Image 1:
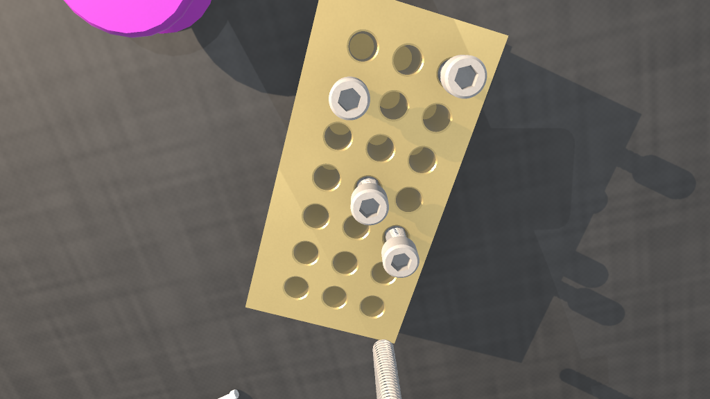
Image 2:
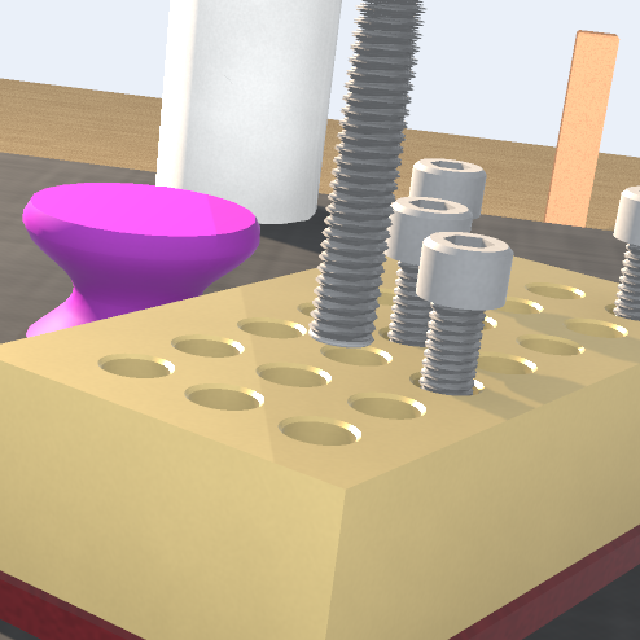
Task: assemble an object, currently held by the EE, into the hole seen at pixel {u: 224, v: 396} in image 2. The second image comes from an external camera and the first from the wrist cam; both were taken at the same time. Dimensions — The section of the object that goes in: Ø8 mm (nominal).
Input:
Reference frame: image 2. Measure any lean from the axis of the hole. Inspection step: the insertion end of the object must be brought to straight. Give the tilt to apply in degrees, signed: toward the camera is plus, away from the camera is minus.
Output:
-1.5°
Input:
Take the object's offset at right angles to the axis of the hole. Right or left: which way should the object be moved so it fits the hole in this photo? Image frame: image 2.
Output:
left
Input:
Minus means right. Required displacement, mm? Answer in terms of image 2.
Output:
14 mm
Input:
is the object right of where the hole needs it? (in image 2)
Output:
yes
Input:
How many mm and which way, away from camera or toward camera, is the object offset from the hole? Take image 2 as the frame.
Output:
18 mm toward the camera.
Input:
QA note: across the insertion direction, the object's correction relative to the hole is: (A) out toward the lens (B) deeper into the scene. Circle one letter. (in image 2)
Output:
B
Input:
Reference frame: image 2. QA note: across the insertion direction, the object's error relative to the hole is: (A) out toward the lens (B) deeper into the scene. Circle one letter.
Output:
A
